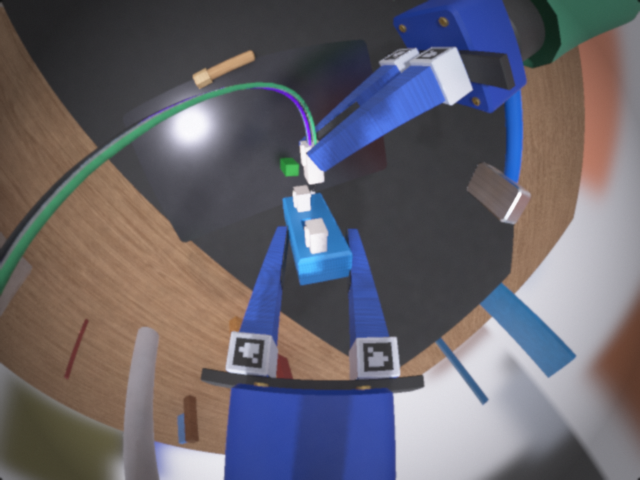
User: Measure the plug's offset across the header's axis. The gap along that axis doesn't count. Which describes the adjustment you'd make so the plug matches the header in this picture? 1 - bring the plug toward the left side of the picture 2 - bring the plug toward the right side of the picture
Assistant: 1
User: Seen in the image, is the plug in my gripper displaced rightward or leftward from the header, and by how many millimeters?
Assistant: Rightward, 3.7 mm
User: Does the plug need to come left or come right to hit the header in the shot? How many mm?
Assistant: Left, 3.7 mm
